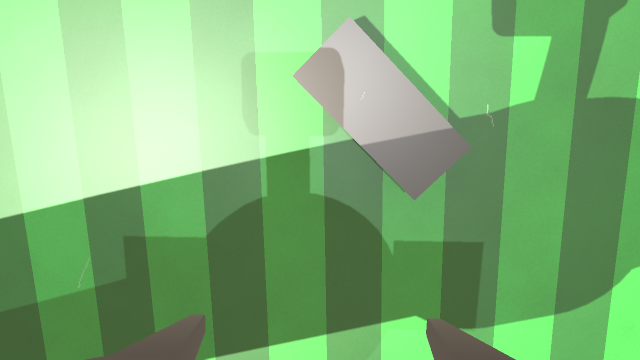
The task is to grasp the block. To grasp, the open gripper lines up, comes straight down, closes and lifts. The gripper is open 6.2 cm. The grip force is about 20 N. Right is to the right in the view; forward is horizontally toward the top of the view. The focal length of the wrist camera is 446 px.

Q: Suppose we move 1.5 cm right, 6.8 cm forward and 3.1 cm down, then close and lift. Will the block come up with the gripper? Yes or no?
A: Yes
